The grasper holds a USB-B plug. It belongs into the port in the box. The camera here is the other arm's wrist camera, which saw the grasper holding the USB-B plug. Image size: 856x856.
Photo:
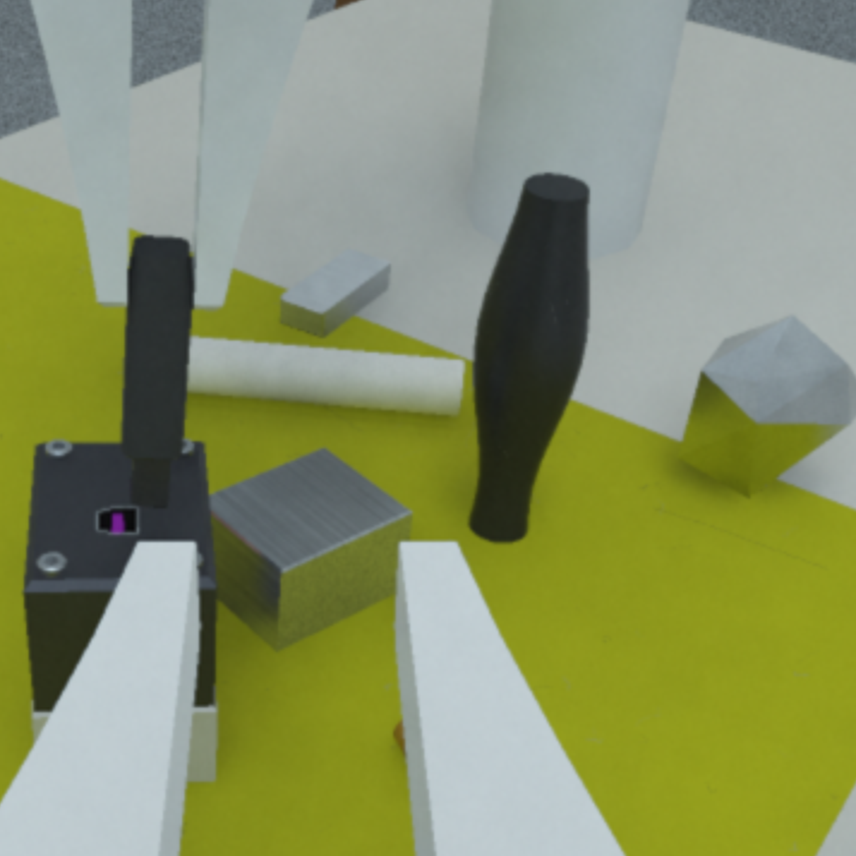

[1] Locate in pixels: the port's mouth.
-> [117, 520]
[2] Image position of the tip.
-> [149, 497]
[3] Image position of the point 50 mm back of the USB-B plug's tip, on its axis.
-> [161, 264]
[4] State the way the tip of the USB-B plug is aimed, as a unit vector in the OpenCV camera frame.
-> [-0.10, 0.82, 0.56]
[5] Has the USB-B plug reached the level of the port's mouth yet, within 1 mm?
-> no
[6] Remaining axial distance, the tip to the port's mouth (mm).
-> 7.1 mm
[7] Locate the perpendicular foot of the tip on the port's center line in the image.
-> [116, 492]
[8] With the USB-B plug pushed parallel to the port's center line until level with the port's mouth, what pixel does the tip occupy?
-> [149, 525]
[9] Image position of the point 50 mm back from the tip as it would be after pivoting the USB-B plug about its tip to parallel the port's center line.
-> [145, 271]
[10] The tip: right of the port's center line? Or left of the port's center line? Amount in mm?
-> right, 6.5 mm
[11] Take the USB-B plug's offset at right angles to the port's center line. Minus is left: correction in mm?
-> -6.5 mm
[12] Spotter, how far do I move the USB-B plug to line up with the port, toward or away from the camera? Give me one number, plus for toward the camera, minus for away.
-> -1.9 mm
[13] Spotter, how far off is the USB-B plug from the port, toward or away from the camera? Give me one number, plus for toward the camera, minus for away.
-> +1.9 mm
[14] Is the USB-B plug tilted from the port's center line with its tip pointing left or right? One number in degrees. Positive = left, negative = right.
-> 3
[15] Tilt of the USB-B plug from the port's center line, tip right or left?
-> left
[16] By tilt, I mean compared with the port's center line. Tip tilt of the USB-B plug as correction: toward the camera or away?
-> As correction, the tip should be tilted 4° away from the camera.
